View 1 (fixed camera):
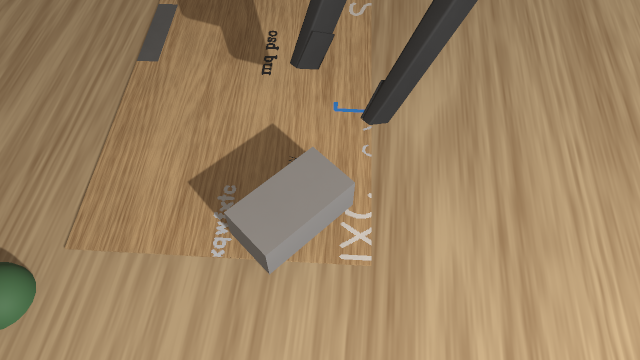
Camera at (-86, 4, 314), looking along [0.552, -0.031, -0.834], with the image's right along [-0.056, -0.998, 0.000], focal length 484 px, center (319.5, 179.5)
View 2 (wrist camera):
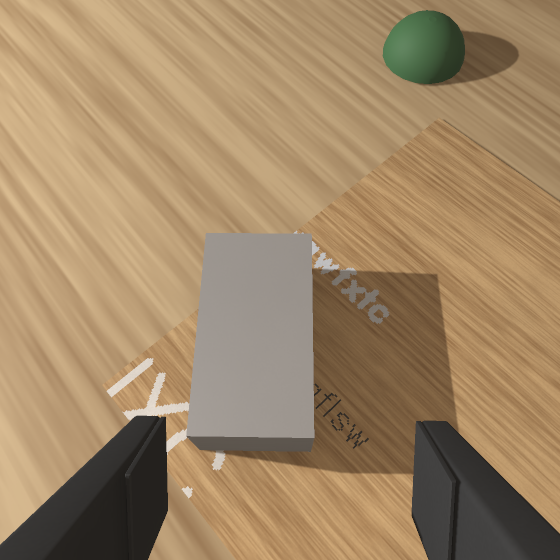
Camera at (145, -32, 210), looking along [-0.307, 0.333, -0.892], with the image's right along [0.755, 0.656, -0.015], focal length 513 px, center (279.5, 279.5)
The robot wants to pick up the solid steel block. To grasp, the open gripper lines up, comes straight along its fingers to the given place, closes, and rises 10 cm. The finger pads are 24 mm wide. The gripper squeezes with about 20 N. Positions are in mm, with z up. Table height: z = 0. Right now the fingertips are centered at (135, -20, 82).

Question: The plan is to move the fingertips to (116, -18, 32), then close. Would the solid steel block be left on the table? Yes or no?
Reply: Yes
